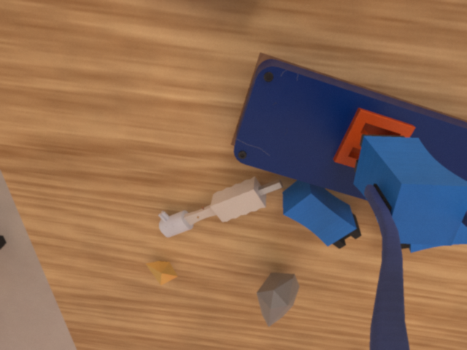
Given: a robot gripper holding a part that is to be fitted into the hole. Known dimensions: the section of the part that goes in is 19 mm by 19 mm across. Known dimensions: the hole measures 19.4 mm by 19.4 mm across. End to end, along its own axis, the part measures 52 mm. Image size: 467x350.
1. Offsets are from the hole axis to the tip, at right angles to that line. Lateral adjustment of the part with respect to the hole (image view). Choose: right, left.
Right
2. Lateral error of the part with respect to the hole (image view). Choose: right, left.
Left
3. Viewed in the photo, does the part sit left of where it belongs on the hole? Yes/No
Yes
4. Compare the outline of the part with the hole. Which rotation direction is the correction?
Clockwise
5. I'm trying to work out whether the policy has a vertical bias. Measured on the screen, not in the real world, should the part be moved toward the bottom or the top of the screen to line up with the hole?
Bottom
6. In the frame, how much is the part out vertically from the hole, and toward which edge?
1.0 mm, toward the top edge
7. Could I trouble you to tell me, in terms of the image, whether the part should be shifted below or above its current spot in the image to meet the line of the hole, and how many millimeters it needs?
Below, 1.0 mm
